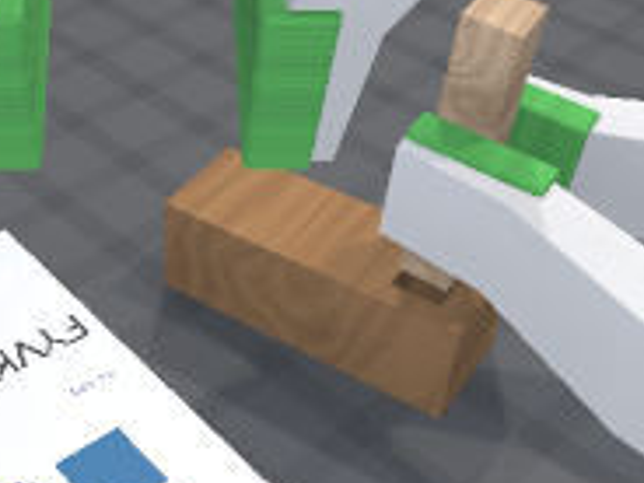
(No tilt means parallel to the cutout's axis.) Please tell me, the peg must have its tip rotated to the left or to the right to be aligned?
To the right.
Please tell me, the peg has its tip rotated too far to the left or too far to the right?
Too far to the left.
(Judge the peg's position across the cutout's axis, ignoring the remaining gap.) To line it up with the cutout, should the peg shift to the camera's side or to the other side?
the camera's side
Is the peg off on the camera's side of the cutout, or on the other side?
the other side
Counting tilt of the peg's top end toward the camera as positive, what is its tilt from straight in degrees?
6°
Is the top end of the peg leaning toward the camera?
Yes
